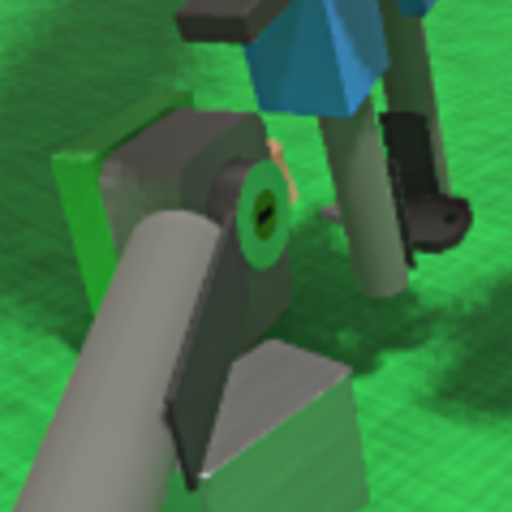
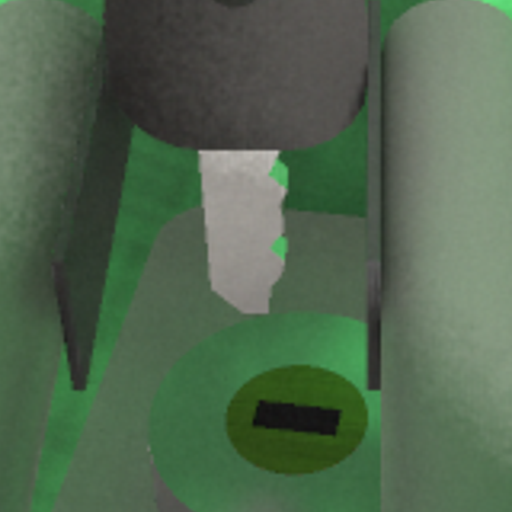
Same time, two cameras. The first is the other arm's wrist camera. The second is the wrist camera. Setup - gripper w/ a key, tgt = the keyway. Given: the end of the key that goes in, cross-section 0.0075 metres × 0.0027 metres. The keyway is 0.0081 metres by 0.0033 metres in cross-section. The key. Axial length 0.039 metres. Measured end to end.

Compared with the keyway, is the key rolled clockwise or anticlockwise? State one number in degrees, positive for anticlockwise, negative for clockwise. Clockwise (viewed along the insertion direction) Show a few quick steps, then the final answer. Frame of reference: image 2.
Across its tip, its midline runs from (244, 302) to (269, 302)
Matched to the keyway, that would run from (244, 300) to (269, 303)
So it's rolled about 9° anticlockwise
Final answer: 9

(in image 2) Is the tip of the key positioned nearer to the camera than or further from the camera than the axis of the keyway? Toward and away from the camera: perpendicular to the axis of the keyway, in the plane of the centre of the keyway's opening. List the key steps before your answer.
Image 2: tip at (256, 302), keyway at (296, 418)
Image 1: tip at (323, 214), keyway at (265, 214)
Let g be the gap along the axis, d the offset away from image 2's camera, and s the offset to the right in image 2
s ≈ -3.1 mm
In image 2 it looks 10.4 mm out along the axis: 0.66 g + 0.75 d + 0.01 s = 10.4
In image 1 it looks -1.4 mm across the axis (down is positive): 0.74 d + 0.67 s = -1.4
Solving: g = 14.8 mm, d = 0.9 mm
Final answer: Further

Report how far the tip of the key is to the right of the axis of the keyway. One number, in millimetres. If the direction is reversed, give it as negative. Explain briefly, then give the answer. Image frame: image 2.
Tip at (256, 302), keyway at (296, 418)
Gap along the axis ≈ 14.8 mm
Pushed straight in, it lands at (263, 413)
Its miss has a component of 32.6 px to the left
Scale that way ≈ 10.63 px/mm
Offset = 32.6 / 10.63 = 3.1 mm
Final answer: -3.1
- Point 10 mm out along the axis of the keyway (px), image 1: (300, 217)
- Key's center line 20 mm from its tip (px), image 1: (395, 220)
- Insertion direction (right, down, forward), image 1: [-0.96, -0.10, 0.28]
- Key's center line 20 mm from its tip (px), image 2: (245, 127)
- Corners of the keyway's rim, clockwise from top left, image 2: (258, 400), (342, 409), (336, 436), (251, 426)
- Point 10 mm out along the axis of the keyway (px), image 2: (293, 344)
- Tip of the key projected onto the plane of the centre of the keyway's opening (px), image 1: (271, 209)

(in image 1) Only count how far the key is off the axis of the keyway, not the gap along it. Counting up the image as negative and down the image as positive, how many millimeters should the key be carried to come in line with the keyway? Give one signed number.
+1.4 mm

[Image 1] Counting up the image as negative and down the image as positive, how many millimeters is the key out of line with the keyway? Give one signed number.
-1.4 mm
